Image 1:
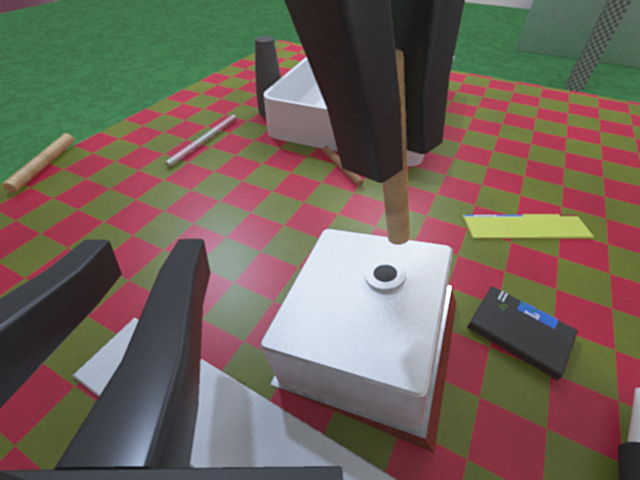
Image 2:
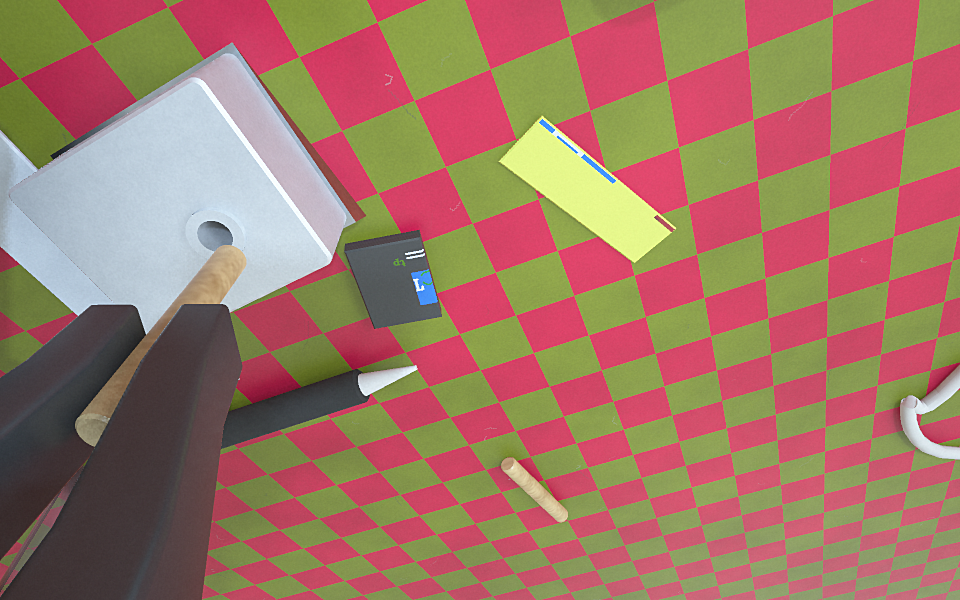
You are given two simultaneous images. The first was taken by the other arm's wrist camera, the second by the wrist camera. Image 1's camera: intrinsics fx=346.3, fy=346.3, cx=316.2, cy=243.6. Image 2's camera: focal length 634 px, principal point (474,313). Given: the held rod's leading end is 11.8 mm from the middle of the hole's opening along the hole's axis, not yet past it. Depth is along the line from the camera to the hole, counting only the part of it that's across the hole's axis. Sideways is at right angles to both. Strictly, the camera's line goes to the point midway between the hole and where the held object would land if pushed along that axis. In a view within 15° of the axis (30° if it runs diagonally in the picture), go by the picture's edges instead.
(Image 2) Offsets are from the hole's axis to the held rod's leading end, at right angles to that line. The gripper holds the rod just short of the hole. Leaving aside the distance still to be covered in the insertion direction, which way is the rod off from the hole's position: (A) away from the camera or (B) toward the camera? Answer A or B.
B

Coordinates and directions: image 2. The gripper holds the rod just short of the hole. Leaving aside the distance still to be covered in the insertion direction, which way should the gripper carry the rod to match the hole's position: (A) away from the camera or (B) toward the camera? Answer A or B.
A

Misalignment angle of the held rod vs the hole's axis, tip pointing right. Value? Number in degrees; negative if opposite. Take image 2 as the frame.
3

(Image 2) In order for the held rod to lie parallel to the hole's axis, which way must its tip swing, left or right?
Left

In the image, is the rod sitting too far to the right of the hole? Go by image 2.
Yes

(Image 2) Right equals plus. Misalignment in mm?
6 mm
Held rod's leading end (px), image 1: (398,238)
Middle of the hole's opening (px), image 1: (385,273)
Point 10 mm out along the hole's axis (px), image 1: (384,254)
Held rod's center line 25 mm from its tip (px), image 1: (394,180)
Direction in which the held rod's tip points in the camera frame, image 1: [0.21, 0.71, 0.67]
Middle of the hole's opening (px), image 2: (215,236)
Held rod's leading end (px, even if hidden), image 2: (231,258)
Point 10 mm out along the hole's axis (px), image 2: (201,255)
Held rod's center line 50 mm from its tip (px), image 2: (132,388)
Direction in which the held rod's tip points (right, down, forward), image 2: [0.03, -0.54, 0.84]
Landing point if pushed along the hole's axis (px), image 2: (245,236)
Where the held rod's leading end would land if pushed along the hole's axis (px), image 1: (398,261)
